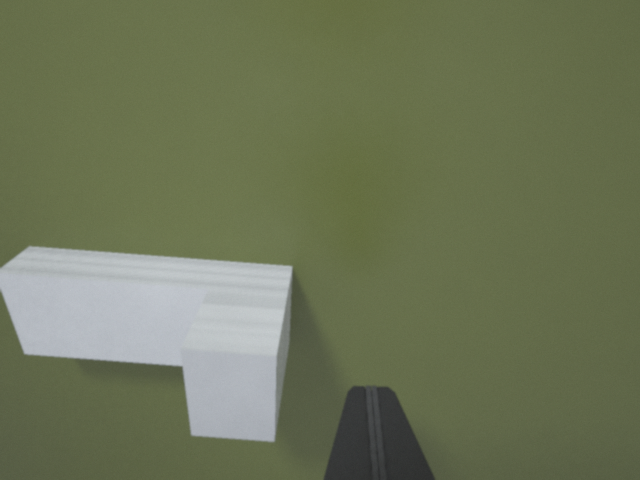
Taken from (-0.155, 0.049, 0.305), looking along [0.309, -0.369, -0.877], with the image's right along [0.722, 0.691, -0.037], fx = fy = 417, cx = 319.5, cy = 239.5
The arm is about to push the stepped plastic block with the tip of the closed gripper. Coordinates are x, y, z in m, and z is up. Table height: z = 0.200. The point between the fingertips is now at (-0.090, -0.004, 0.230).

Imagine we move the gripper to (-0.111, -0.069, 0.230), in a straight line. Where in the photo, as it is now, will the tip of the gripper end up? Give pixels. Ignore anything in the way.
(158, 462)

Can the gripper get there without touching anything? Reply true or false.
false

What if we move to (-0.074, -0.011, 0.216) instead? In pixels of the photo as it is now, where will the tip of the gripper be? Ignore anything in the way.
(387, 392)

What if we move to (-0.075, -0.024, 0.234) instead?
(355, 463)

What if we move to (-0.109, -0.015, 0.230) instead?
(287, 373)

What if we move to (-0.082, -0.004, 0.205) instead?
(382, 339)

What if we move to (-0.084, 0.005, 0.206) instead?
(401, 323)
